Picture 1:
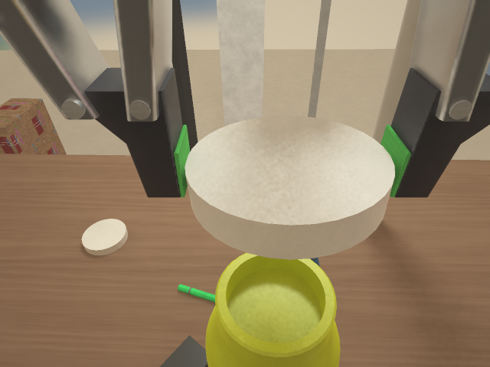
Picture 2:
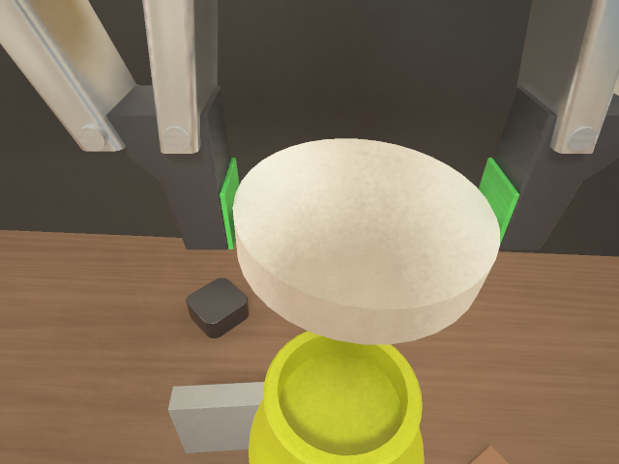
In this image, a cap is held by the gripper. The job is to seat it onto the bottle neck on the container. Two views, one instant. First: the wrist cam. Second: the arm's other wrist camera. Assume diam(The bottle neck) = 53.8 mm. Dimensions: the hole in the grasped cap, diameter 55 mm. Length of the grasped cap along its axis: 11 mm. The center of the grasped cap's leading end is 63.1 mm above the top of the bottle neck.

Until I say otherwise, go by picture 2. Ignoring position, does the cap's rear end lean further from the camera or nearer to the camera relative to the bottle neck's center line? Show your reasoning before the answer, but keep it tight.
Leading end at (358, 239)
10 mm back along its center line: (363, 208)
If it were straight, that would be at (362, 206)
The difference has a component of 1.3 px nearer to the camera
At about 2.48 px/mm, that's 1.3 / 2.48 = 0.5 mm
Its rear end leans asin(0.5 / 10) = 3° that way, so its leading end points further from the camera
So: nearer
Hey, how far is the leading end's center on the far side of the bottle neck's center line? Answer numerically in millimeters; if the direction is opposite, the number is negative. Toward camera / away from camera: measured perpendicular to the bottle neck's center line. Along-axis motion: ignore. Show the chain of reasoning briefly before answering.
Picture 2: leading end at (358, 239), bottle neck at (342, 387)
Picture 1: leading end at (285, 187), bottle neck at (275, 292)
Let g be the gap along the axis, d the offset away from picture 2's camera, and s the offset to the right in picture 2
s ≈ -0.7 mm
In picture 2 it looks 34.3 mm out along the axis: 0.51 g + 0.86 d = 34.3
In picture 1 it looks 31.6 mm out along the axis: 0.54 g - 0.84 d + 0.03 s = 31.6
Solving: g = 62.7 mm, d = 2.7 mm
So: +2.7
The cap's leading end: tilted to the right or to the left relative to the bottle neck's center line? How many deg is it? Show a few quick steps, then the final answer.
Leading end at (358, 239)
10 mm back along its center line: (363, 208)
If it were straight, that would be at (362, 206)
The difference has a component of 1.8 px to the right
At about 4.36 px/mm, that's 1.8 / 4.36 = 0.4 mm
Its rear end leans asin(0.4 / 10) = 2° that way, so its leading end points to the left
So: left, 2°
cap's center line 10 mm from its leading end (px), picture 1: (285, 160)
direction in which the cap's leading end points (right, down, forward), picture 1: [0.05, 0.82, 0.58]
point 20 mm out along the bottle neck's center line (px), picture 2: (346, 352)
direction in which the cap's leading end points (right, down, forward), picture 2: [-0.05, 0.74, 0.67]
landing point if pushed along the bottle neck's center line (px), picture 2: (341, 379)
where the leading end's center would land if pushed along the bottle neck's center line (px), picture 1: (276, 298)
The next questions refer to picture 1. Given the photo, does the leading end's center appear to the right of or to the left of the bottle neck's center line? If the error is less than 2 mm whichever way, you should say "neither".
neither
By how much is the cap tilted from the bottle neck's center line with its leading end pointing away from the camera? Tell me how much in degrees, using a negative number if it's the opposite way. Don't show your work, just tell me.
-3
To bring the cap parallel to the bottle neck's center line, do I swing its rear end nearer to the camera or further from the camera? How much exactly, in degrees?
nearer, 3°
